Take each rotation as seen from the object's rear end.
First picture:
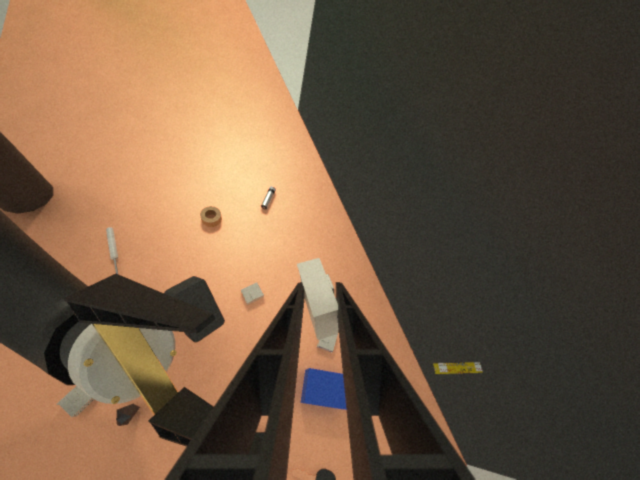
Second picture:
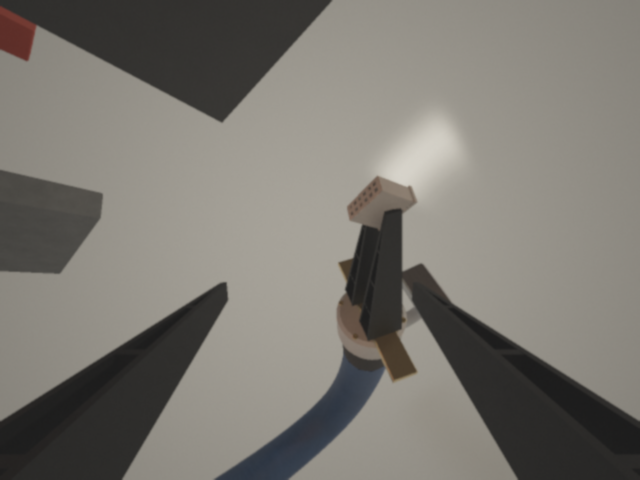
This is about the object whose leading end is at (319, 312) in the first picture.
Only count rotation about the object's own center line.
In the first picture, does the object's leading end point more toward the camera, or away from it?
away

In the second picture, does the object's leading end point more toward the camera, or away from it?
toward

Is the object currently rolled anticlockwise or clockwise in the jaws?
anticlockwise
